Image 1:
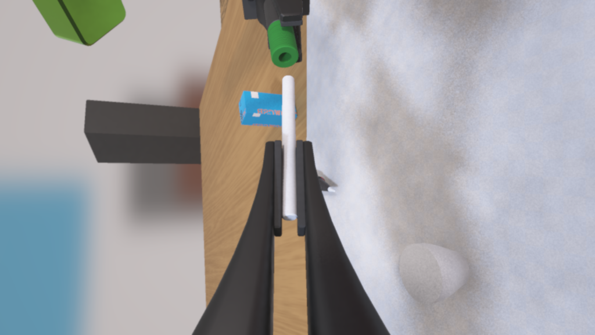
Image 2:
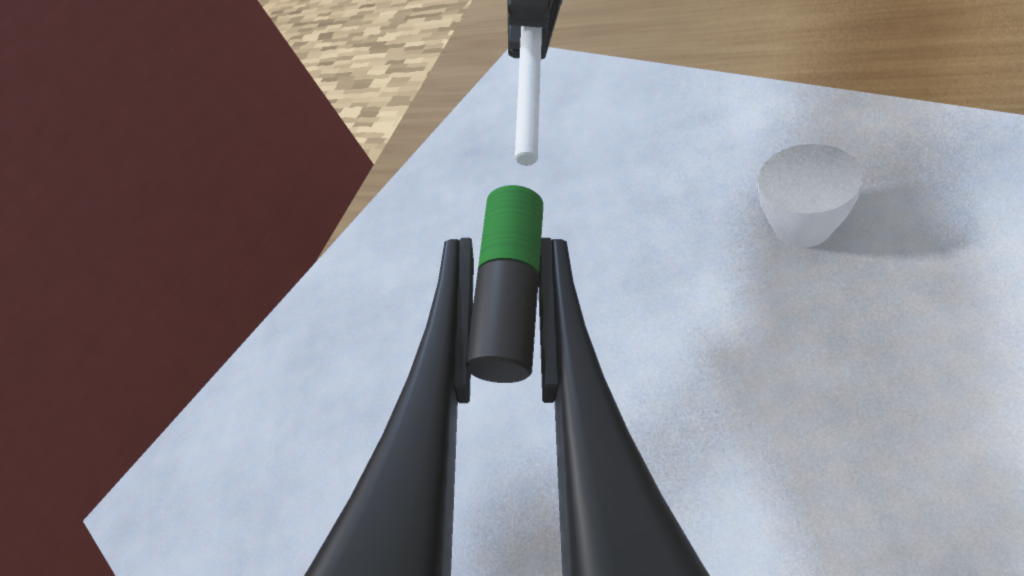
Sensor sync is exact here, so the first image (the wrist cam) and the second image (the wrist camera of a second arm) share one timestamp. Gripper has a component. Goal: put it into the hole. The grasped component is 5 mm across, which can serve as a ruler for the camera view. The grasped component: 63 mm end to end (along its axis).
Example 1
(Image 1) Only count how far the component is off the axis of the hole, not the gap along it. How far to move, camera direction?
1.5 mm toward the camera.

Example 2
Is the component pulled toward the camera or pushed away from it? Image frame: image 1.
pushed

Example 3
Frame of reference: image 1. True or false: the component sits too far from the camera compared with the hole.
True

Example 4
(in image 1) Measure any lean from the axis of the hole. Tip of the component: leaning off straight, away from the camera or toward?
Away

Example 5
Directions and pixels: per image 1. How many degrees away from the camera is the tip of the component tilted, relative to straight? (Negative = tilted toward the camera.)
3°

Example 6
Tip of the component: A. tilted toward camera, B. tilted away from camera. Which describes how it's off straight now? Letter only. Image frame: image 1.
B

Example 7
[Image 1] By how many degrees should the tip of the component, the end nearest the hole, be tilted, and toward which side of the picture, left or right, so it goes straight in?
7° to the left

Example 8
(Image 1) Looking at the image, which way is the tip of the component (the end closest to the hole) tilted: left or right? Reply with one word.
right
